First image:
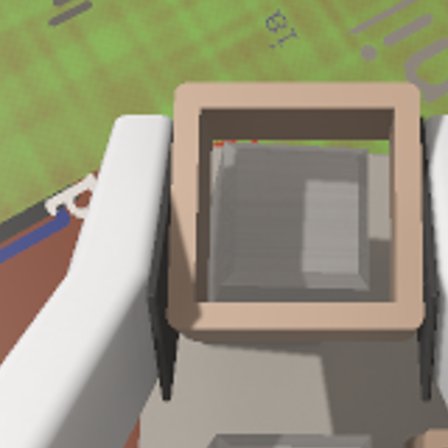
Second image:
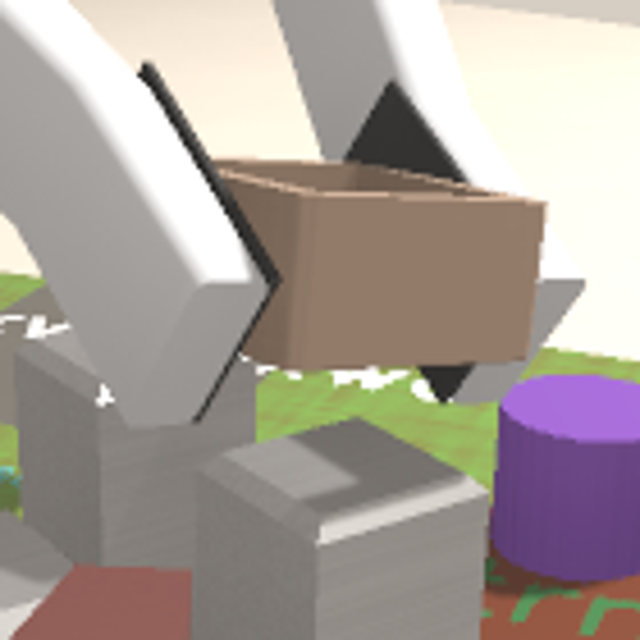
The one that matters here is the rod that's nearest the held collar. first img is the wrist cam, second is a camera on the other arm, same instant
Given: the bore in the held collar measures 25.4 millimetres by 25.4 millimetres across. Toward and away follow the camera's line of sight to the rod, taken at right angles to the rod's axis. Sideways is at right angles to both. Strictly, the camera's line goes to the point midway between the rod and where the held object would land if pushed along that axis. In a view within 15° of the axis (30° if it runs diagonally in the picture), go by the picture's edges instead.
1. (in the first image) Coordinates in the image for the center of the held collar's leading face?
(300, 226)
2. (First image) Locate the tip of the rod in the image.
(298, 211)
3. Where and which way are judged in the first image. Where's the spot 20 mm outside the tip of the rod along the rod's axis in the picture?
(317, 172)
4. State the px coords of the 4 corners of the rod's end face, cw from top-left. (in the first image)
(238, 150), (357, 156), (358, 273), (235, 269)
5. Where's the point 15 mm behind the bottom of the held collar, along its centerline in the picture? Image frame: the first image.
(296, 205)
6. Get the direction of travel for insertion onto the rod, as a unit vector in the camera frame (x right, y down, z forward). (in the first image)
[-0.16, 0.32, 0.93]
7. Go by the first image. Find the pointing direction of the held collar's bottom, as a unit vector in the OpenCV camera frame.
[0.00, 0.25, 0.97]
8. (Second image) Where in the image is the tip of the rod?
(341, 462)
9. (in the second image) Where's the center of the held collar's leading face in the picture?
(322, 334)
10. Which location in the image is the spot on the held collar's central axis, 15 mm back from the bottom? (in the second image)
(336, 194)
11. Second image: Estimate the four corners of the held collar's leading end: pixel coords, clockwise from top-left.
(116, 308), (349, 302), (534, 361), (288, 374)
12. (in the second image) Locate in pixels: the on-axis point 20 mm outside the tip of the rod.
(346, 283)
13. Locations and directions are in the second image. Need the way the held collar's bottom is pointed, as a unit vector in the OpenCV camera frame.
[-0.09, 0.96, 0.28]
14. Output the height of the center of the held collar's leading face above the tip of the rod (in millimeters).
12.6 mm
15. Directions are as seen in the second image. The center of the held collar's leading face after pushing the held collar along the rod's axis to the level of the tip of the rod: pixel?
(320, 442)
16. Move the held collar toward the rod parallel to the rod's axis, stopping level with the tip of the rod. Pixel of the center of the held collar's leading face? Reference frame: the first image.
(288, 247)
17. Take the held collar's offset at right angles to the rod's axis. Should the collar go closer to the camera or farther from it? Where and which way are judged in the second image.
Closer
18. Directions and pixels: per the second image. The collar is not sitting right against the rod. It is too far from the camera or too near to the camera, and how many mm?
Too far from the camera, by 5.4 mm.
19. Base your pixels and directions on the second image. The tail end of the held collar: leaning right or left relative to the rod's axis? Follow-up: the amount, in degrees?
Right, 5°
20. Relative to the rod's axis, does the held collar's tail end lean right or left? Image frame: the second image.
Right
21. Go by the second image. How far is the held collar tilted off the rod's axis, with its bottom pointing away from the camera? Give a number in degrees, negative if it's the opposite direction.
-9
